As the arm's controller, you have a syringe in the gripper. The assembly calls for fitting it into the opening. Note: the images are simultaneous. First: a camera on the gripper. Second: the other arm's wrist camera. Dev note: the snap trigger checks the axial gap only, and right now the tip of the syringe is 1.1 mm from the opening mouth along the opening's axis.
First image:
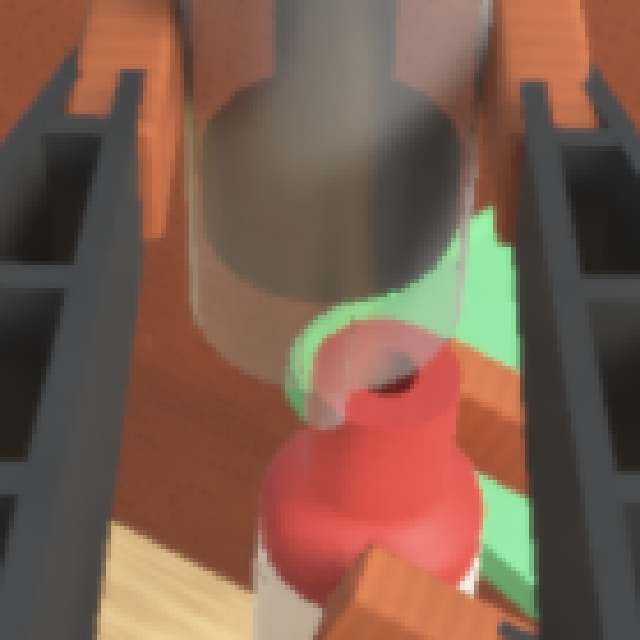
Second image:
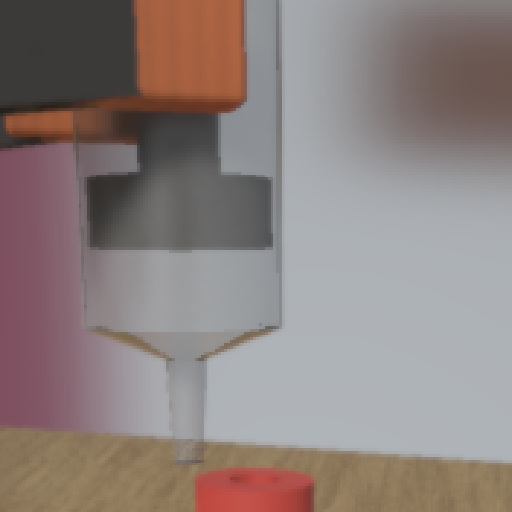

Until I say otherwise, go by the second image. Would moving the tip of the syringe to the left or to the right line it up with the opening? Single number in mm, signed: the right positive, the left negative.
6.5
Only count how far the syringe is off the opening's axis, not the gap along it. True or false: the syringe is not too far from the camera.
False
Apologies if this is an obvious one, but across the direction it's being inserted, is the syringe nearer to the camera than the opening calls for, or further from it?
further
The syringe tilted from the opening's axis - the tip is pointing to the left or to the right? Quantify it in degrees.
1° right
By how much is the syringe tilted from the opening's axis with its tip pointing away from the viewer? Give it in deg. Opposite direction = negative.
-2
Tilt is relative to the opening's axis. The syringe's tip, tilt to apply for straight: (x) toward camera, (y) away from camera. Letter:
y
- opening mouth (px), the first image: (387, 371)
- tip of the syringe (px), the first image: (324, 413)
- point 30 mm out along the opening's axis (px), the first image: (420, 65)
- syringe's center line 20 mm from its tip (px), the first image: (330, 215)
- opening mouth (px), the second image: (254, 479)
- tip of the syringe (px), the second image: (188, 461)
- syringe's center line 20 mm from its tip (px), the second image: (181, 249)
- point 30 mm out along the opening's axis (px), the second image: (256, 145)
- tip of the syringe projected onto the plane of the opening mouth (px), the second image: (188, 472)
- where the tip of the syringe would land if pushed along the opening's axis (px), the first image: (324, 423)
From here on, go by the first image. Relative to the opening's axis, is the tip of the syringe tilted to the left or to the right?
right
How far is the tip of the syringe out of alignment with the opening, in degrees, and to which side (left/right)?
2 degrees, right
